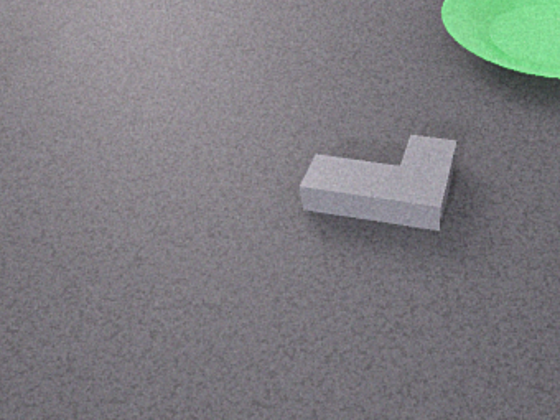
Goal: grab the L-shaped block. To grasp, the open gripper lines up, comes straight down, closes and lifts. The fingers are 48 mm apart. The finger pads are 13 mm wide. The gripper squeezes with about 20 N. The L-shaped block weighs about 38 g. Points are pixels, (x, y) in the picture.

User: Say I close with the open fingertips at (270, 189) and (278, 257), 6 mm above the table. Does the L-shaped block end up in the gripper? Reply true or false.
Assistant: false
